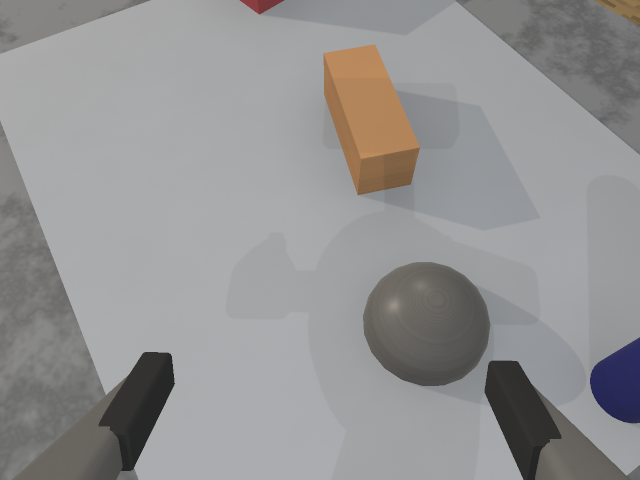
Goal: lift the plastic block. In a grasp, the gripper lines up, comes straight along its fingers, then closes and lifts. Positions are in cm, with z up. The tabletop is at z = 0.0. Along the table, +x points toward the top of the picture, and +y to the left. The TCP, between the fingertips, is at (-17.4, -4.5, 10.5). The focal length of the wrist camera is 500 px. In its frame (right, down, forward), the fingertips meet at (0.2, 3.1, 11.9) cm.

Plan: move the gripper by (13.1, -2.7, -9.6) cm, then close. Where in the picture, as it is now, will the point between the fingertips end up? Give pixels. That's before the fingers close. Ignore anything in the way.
(377, 175)

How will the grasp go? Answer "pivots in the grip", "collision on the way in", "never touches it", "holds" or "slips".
holds

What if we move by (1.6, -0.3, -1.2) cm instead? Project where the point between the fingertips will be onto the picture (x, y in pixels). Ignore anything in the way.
(339, 325)

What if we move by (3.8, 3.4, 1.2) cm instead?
(195, 211)

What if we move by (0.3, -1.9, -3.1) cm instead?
(391, 391)

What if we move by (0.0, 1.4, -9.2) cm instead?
(292, 435)

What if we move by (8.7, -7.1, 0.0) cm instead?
(546, 103)

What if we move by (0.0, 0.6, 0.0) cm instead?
(305, 372)

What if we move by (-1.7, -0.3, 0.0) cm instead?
(345, 449)
